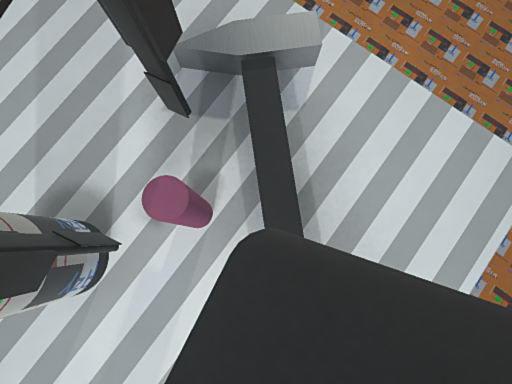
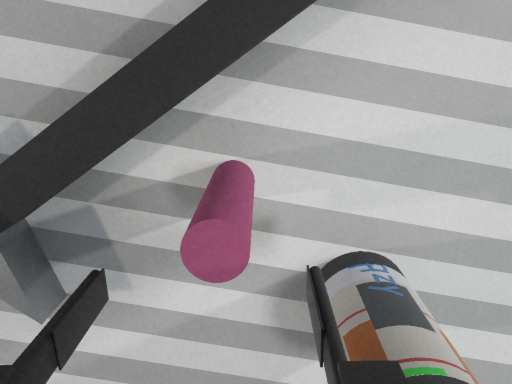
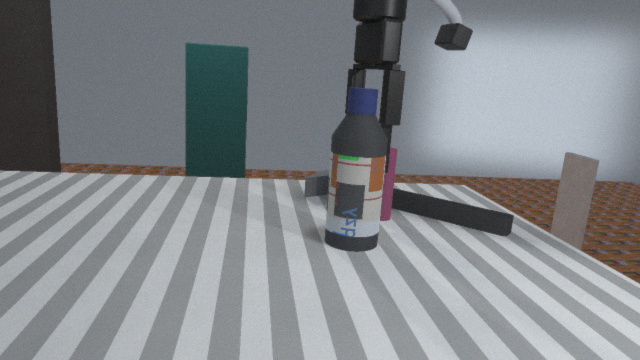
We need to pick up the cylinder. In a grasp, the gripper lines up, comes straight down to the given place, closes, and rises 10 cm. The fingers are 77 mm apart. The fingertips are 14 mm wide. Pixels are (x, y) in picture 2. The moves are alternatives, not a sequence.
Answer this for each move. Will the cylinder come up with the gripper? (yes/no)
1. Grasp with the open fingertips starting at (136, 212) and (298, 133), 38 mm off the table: no
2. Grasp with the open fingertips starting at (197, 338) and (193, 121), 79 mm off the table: yes
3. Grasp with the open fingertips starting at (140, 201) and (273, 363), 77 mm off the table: no
